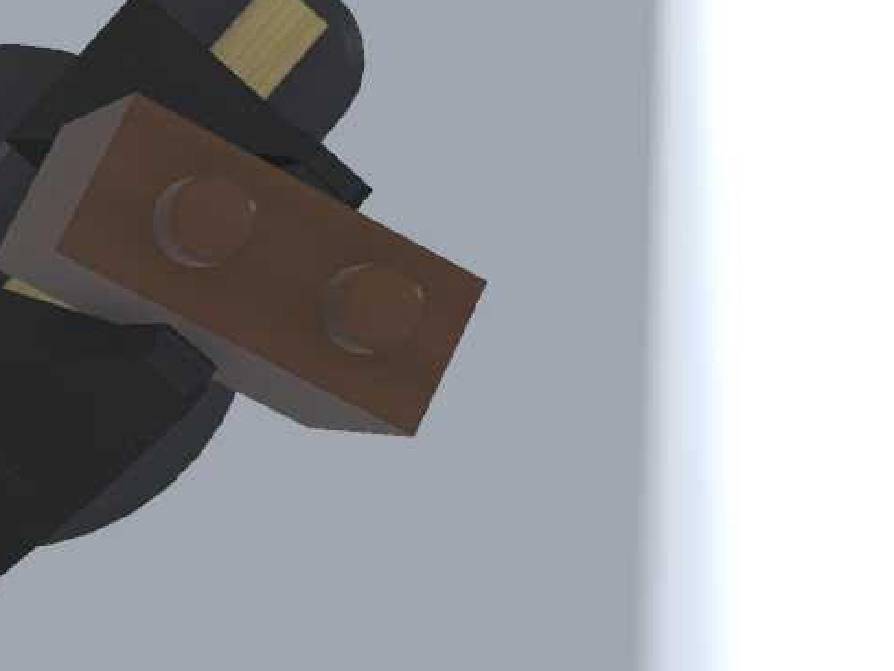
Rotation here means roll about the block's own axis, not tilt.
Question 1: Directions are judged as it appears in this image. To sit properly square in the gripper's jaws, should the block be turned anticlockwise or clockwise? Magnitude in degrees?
Clockwise, 14°
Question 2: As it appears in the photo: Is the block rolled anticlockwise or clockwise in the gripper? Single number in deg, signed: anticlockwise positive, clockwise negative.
14
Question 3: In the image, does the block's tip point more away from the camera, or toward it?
Toward
